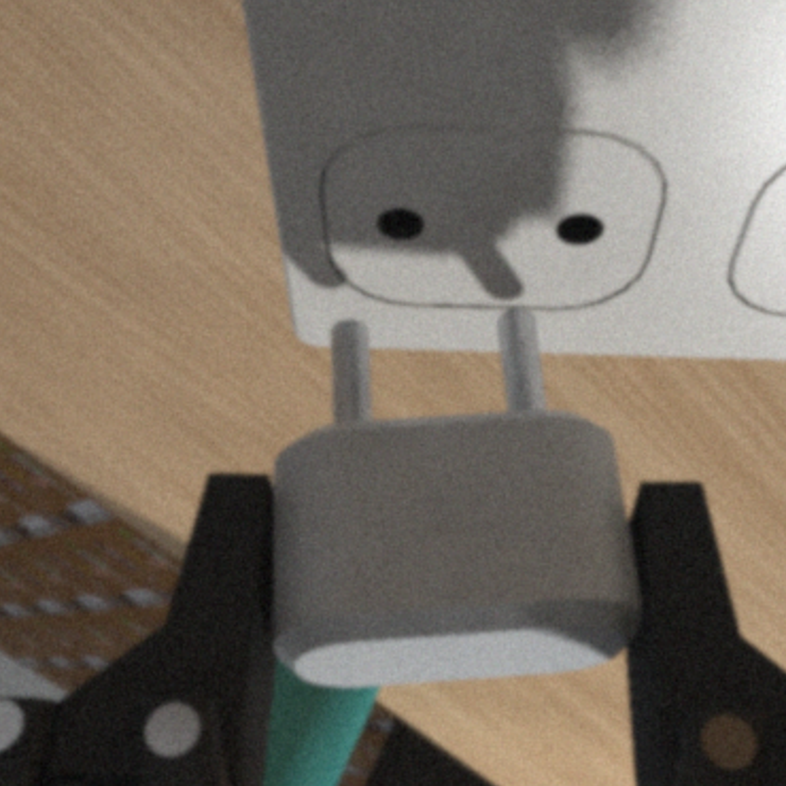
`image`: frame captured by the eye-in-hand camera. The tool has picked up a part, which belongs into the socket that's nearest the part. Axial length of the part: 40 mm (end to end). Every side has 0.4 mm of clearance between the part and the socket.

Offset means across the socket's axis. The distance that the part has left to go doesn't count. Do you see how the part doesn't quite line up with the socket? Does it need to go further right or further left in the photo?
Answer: It needs to go further right.
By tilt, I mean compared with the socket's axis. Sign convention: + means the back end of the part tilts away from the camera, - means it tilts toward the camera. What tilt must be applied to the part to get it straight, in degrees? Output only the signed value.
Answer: -2.5
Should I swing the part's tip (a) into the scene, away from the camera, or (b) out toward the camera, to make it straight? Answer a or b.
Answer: a
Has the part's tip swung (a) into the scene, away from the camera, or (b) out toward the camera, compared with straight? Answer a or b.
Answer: b
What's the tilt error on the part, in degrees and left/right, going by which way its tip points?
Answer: 5.5° left
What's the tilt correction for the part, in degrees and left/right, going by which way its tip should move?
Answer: 5.5° right
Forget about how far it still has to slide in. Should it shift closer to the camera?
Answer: Yes
